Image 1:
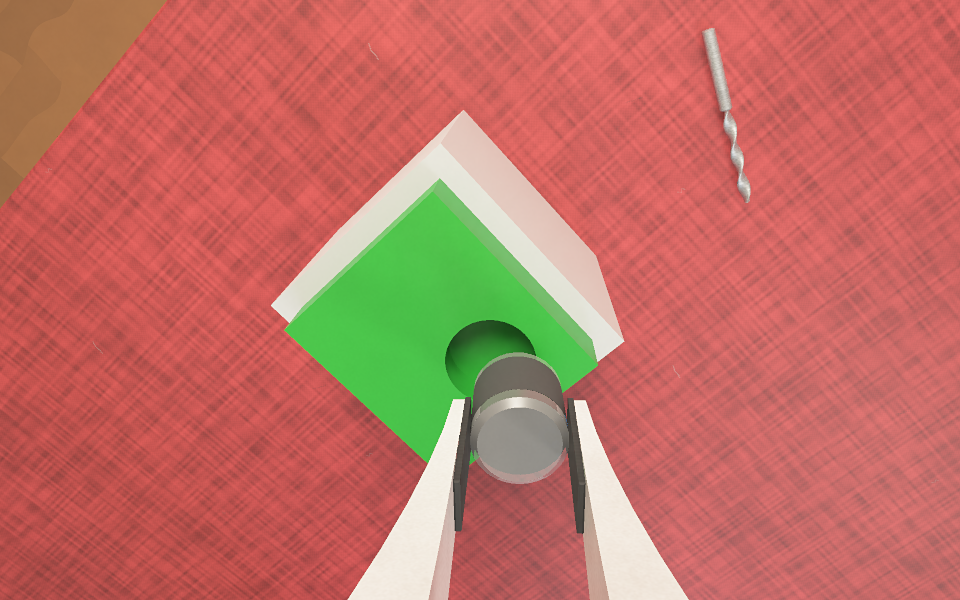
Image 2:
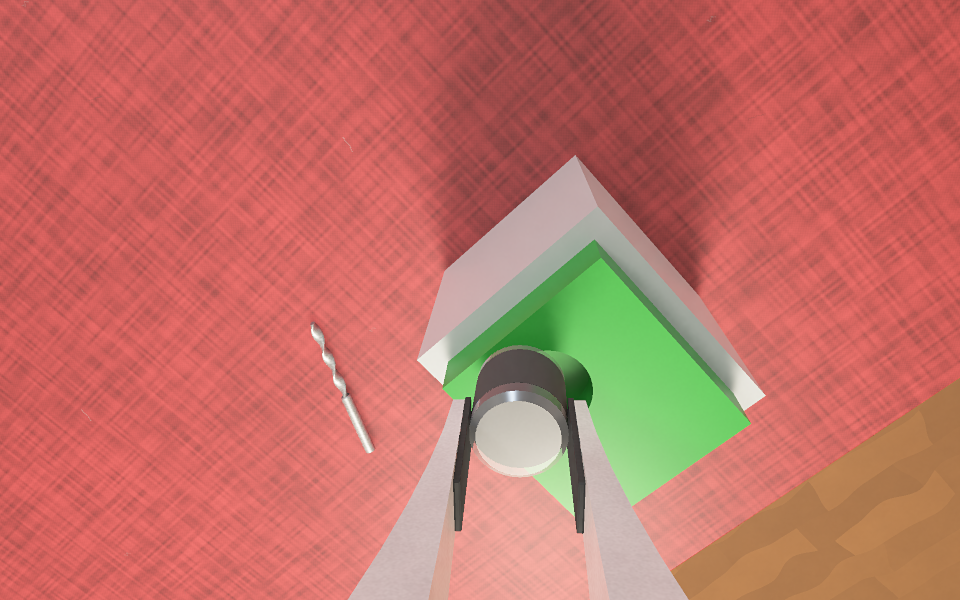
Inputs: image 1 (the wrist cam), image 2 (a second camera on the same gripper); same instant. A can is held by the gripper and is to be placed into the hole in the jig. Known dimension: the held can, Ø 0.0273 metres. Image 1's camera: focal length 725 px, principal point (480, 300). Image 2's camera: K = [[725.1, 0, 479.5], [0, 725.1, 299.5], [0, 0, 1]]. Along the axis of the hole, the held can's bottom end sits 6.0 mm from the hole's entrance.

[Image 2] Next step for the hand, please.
Move the can 0.0082 m right and 0.0069 m away from the camera. Then guide it straight in.
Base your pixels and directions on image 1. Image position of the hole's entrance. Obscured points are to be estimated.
(490, 362)
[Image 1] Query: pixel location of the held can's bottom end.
(517, 389)
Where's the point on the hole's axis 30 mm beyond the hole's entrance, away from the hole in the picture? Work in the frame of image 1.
(486, 408)
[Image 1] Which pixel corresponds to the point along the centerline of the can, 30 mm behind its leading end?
(519, 439)
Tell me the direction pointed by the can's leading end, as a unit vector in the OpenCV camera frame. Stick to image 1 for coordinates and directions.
[0.03, -0.34, 0.94]
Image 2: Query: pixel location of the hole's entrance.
(547, 391)
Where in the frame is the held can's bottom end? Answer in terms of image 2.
(521, 382)
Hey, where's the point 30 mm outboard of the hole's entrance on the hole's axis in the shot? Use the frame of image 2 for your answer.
(551, 441)
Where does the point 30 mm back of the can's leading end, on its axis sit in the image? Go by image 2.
(518, 432)
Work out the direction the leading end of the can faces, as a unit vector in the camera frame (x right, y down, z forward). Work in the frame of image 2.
[0.08, -0.36, 0.93]
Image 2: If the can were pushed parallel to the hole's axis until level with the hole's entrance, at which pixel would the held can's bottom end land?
(521, 373)
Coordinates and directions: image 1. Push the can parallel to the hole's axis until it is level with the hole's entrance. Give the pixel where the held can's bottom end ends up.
(517, 380)
